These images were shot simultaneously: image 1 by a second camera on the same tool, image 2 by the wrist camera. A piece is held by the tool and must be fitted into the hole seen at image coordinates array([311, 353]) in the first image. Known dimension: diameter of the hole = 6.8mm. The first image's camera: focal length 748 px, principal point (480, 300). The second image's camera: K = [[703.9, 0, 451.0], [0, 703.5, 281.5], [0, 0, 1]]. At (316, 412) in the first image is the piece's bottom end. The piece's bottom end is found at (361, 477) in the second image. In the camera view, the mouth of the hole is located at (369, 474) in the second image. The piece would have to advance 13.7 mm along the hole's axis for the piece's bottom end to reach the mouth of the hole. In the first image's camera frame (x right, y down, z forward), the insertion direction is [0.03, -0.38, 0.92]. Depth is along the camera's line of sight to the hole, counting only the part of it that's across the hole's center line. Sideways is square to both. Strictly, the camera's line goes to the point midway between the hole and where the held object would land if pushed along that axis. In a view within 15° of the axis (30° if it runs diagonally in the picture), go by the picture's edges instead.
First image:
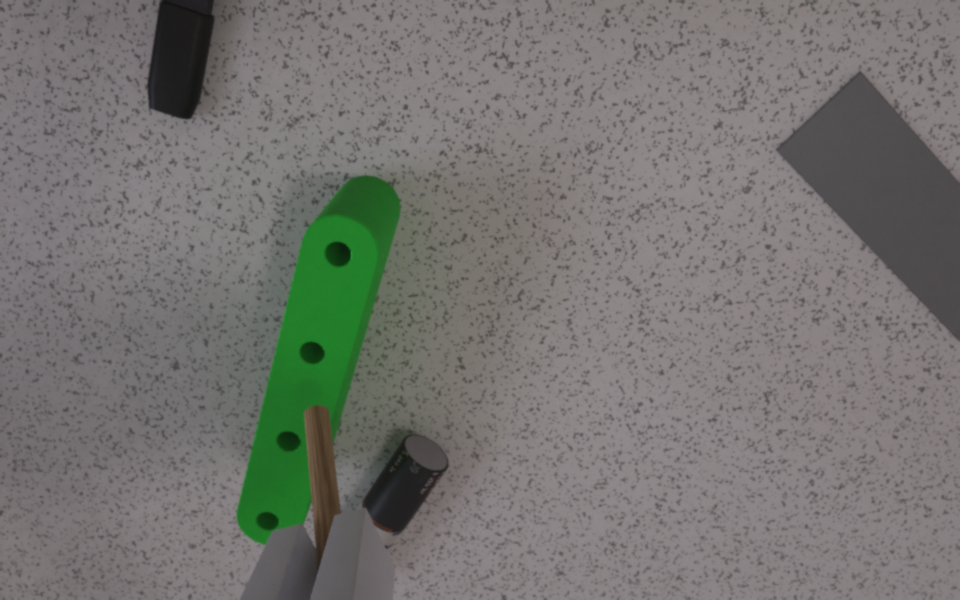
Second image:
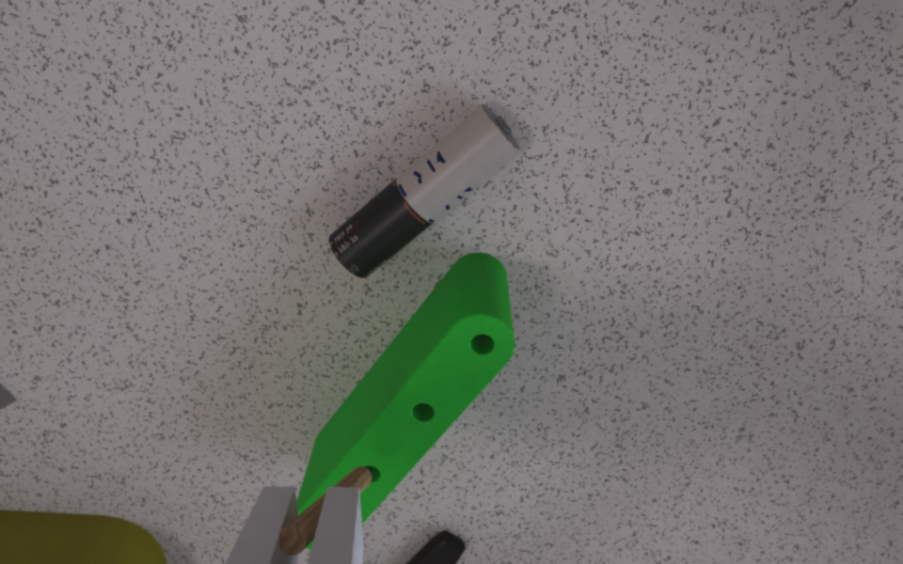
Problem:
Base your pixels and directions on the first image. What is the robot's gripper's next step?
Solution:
Tilt the piece's tail end 24° left and 16° toward the camera, pivoting on its tip. Shift the piece 7.9 mm left and 7.6 mm toward the camera. Then guide it straight in.
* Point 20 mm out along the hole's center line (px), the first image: (293, 389)
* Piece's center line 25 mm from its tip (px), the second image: (335, 500)
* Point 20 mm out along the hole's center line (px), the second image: (360, 521)
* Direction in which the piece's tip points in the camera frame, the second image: [0.14, 0.04, 0.99]
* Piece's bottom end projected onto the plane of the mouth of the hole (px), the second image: (367, 447)
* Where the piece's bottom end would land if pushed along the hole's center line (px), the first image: (327, 386)
